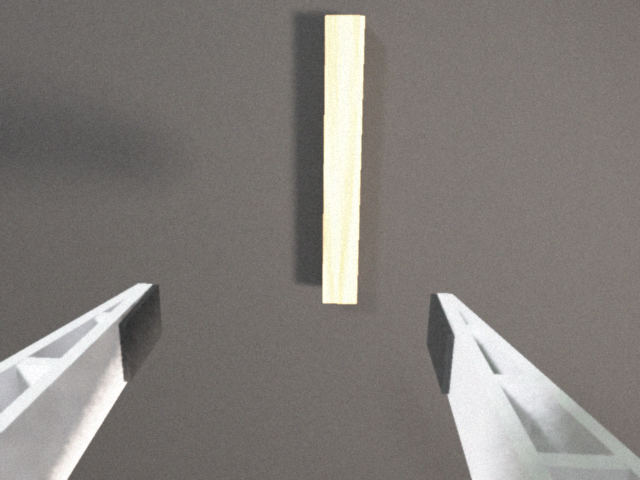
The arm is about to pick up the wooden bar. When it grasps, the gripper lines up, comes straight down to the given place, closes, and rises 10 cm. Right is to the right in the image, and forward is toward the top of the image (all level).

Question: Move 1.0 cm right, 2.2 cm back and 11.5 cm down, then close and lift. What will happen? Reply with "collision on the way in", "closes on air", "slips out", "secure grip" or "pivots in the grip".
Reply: closes on air

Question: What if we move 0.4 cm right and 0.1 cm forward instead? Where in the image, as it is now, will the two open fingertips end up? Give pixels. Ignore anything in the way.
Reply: (175, 307) and (443, 316)

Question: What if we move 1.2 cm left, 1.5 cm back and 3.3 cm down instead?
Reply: (159, 310) and (371, 318)

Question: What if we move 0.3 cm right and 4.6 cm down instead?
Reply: (211, 253) and (415, 259)

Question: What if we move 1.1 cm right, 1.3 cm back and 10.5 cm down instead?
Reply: (260, 239) and (416, 244)

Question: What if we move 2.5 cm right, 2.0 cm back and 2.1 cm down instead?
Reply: (270, 346) and (499, 354)

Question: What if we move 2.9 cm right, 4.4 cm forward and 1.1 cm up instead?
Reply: (263, 139) and (586, 147)

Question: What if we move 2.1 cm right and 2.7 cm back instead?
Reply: (246, 404) and (502, 414)

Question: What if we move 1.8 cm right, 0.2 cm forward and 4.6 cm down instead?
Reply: (258, 248) and (464, 254)
